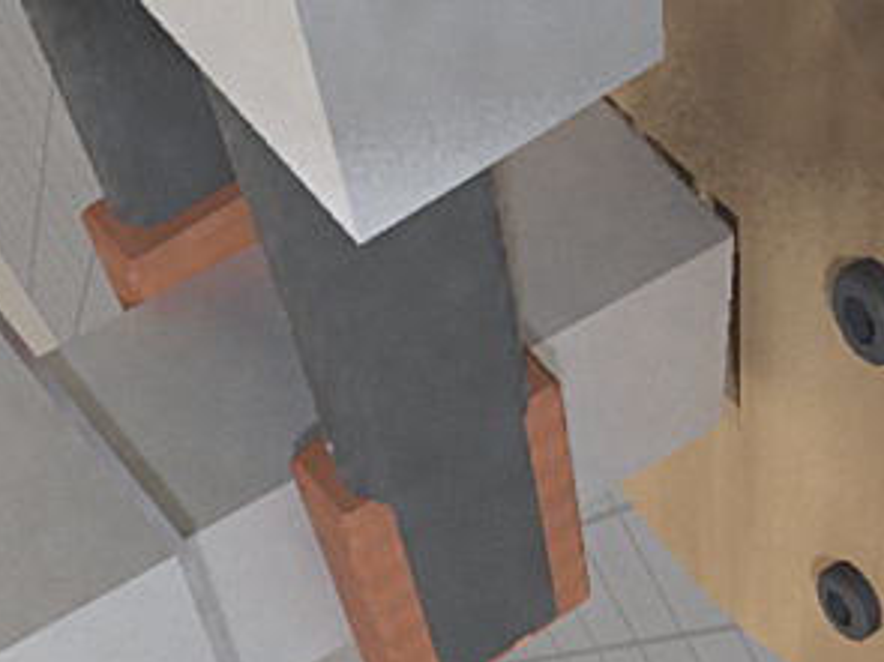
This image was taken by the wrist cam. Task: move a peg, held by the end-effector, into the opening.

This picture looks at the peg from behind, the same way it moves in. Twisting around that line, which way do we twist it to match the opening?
Counterclockwise.

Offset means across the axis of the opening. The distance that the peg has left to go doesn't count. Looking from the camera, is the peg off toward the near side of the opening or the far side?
Near side
